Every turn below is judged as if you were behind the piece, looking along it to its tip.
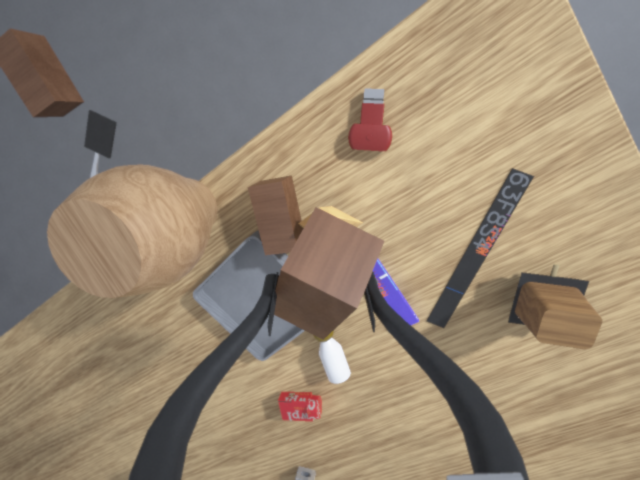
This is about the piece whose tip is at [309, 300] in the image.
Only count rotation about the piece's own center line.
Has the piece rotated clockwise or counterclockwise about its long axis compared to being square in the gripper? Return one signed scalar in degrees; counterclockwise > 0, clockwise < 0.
-26
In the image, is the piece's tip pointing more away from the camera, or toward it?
Away
